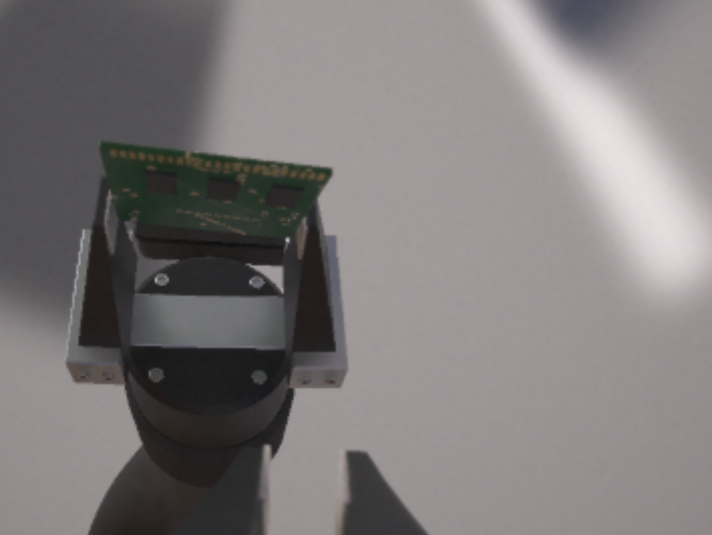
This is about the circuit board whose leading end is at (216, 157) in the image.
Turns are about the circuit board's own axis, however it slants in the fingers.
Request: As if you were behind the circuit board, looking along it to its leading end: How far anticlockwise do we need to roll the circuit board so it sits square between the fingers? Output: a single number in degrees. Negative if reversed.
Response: -4
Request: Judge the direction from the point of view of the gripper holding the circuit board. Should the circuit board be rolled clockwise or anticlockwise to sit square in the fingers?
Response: clockwise
